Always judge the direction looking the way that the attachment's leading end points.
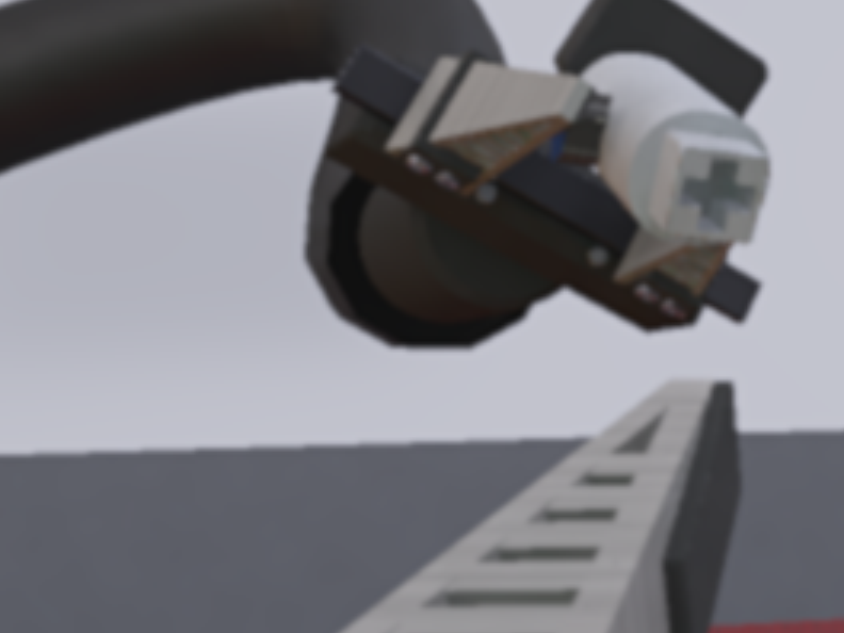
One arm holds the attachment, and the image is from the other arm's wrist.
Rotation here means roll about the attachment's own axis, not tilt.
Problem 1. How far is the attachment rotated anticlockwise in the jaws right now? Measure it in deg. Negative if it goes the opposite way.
-23
